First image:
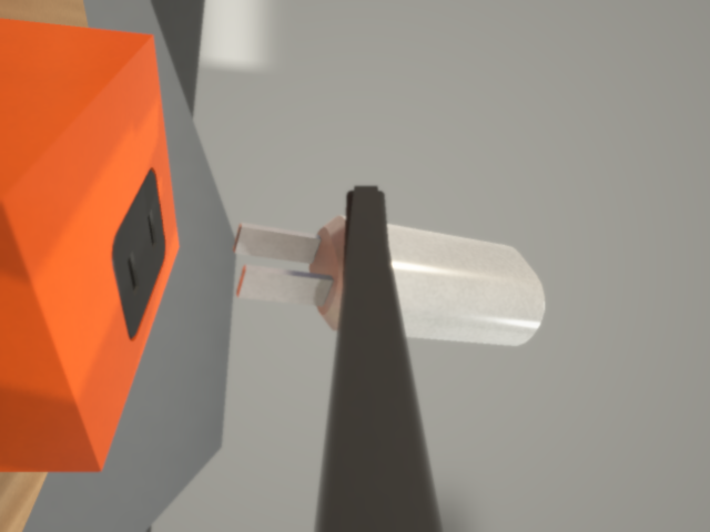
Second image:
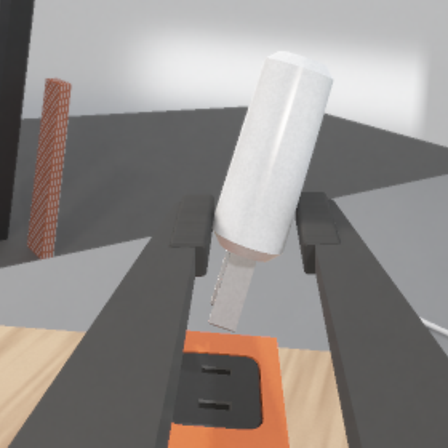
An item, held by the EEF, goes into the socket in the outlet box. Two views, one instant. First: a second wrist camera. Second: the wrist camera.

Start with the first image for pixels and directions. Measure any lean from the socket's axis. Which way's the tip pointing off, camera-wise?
Toward the camera.
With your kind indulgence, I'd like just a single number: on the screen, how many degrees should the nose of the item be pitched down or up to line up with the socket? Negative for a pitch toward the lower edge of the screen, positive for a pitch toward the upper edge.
-5°
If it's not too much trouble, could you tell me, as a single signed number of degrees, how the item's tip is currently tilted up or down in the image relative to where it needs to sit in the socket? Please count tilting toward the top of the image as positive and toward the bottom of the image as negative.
+5°
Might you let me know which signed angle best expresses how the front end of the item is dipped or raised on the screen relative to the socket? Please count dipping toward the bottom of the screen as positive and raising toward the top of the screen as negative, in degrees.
-5°
